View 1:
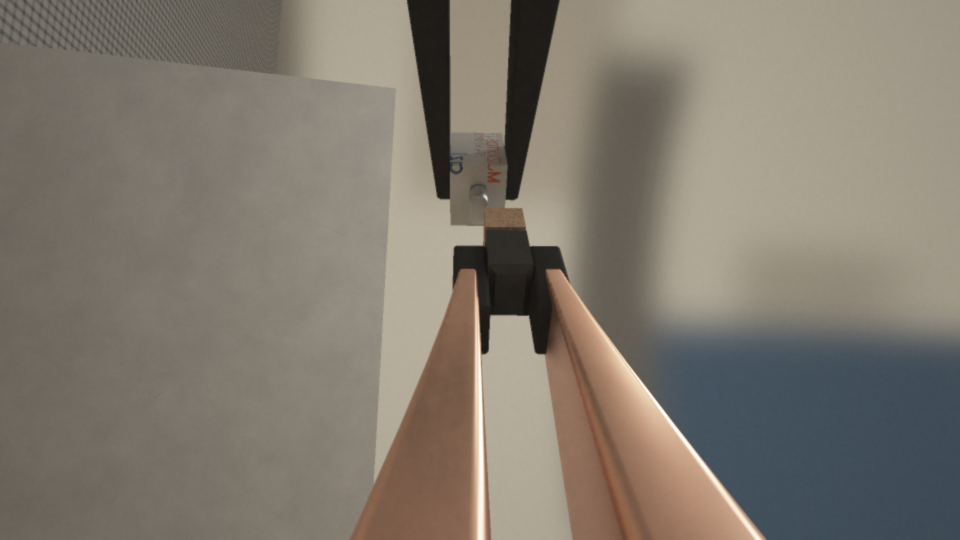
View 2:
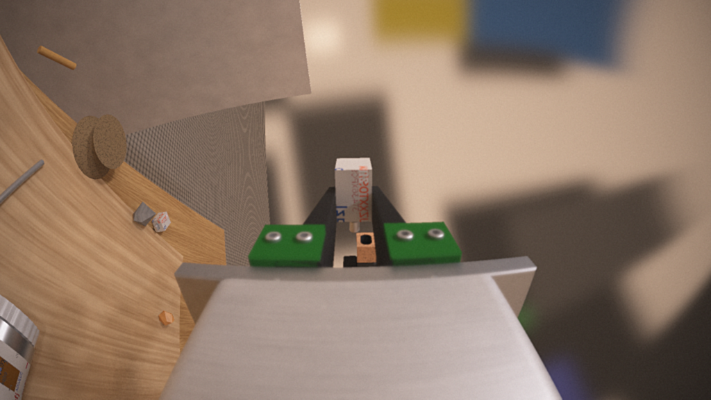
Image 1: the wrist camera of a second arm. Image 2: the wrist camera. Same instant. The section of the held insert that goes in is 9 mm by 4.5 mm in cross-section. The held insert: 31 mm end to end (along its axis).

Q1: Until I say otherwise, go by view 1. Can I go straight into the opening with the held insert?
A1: No. Shift the held insert 5.3 mm right and 2.6 mm away from the camera. Then push it straight in.
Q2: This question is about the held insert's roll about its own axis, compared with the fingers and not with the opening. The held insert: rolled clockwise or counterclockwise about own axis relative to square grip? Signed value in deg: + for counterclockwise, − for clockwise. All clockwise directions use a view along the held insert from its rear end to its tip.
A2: 0
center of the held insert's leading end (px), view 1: [478, 210]
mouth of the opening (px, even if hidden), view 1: [501, 232]
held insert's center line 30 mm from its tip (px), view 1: [476, 163]
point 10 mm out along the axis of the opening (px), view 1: [499, 212]
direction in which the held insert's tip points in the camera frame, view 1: [0.03, 0.57, -0.82]
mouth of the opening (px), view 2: [366, 239]
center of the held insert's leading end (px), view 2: [354, 228]
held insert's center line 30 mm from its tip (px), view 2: [353, 166]
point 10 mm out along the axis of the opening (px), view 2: [366, 221]
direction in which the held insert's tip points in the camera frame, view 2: [0.01, 0.92, 0.38]
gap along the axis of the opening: 7.5 mm
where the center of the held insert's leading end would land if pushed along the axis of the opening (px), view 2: [354, 241]
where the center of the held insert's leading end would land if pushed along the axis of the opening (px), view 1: [479, 225]
